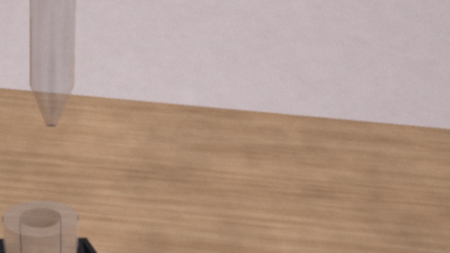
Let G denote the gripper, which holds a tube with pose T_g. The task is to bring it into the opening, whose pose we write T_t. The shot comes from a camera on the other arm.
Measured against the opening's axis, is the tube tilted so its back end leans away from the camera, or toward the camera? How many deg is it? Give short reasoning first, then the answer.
If it were straight, the tube would be seen about 72° from end-on
It's seen about 82° from end-on
Its back end leans 82 - 72 = 10° away from the camera, so its tip points toward the camera
=> away, 10 deg
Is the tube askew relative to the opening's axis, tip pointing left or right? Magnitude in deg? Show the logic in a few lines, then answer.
Tip at [51, 125]
20 mm back along its center line: [52, 39]
If it were straight, that would be at [50, 40]
The difference has a component of 1.7 px right
At about 4.32 px/mm, that's 1.7 / 4.32 = 0.4 mm
Its back end leans asin(0.4 / 20) = 1° that way, so its tip points left
=> left, 1 deg
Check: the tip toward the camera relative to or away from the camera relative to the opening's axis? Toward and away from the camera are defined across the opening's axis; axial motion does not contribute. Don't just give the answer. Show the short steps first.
Tip at [51, 125], opening at [40, 217]
Gap along the axis ≈ 27.3 mm
Pushed straight in, it lands at [51, 222]
Its miss has a component of 5.2 px toward the camera
Scale that way ≈ 1.73 px/mm
Offset = 5.2 / 1.73 = 3.0 mm
=> toward
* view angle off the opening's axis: 62 deg
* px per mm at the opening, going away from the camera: 1.7
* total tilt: 11 deg
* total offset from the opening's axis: 4.4 mm
